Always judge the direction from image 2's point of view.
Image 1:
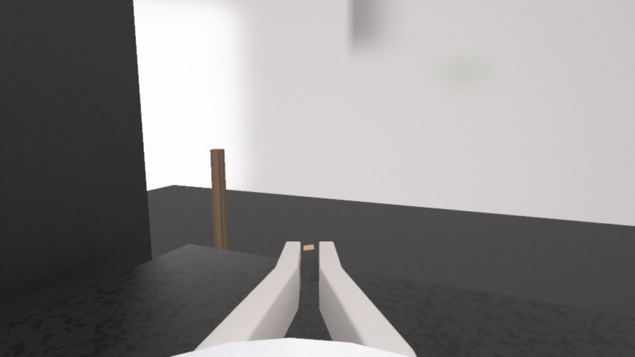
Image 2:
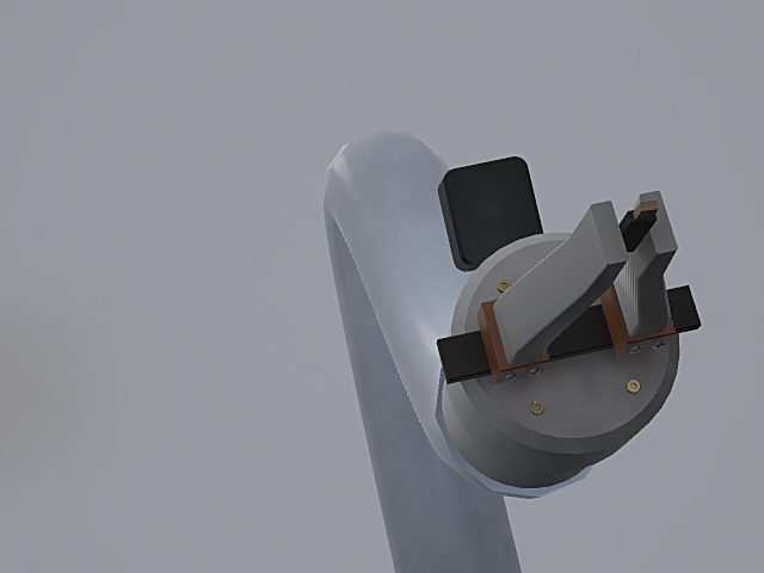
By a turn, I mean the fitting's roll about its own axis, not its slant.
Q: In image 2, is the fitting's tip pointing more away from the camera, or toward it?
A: Toward
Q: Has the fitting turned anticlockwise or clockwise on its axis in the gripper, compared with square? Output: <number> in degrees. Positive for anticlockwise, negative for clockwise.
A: -6
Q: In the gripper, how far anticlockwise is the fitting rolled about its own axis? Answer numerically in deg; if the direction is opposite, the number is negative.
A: -6
